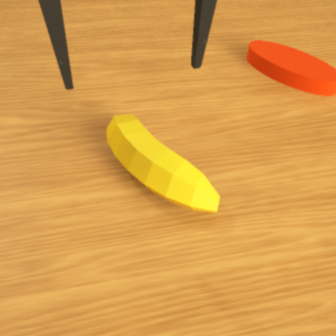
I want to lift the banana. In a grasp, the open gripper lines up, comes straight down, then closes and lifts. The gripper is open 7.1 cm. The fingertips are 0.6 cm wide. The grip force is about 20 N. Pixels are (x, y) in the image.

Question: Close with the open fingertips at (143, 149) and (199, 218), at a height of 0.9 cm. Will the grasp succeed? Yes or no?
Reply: No
